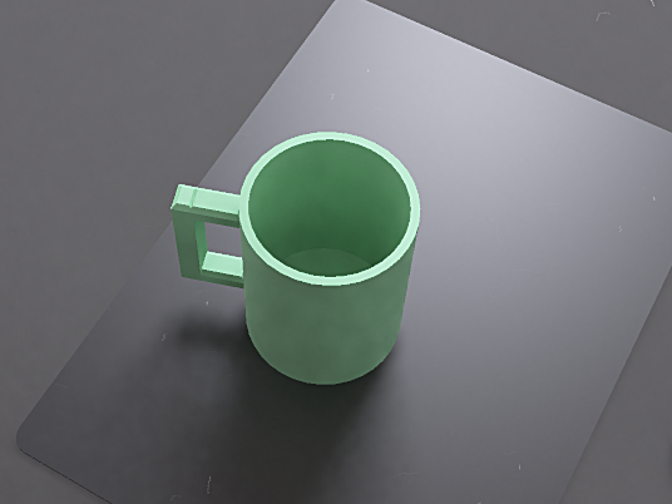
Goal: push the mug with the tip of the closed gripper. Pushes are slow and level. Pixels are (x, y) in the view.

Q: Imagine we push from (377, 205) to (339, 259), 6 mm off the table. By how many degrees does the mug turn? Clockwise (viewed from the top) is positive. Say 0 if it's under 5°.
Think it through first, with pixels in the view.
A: In the view, it goes mostly down.
The center of mass is at (310, 267). Projected to the push's height, it's at (309, 304).
The push's line passes through the center of mass.
Pushing down, through the center of mass, slides it with almost no turn.
Answer: 0
